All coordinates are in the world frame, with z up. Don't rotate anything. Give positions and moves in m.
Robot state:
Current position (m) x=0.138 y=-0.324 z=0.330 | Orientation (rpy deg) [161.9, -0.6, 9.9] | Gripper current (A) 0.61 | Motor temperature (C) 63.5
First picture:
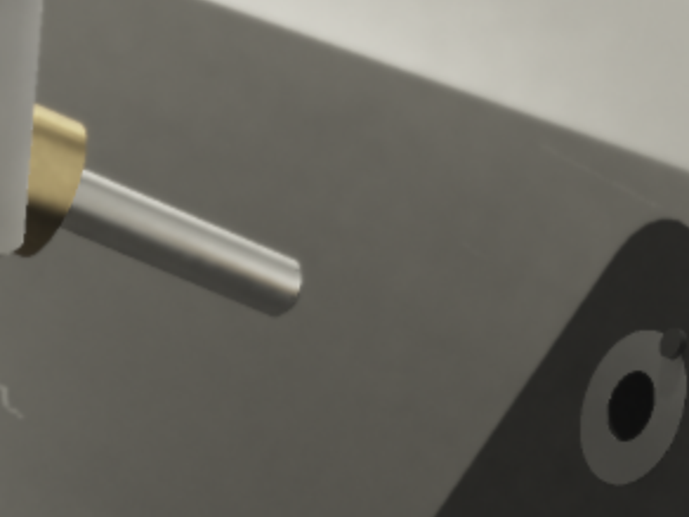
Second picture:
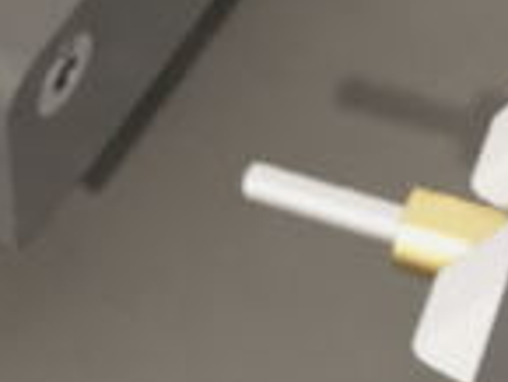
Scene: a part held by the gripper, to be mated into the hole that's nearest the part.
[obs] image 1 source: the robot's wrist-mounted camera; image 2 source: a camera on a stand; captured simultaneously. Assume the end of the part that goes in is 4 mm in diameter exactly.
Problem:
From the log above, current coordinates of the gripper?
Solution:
x=0.138 y=-0.324 z=0.330

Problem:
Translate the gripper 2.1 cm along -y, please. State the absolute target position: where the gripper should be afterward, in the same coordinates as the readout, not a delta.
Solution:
x=0.138 y=-0.345 z=0.330
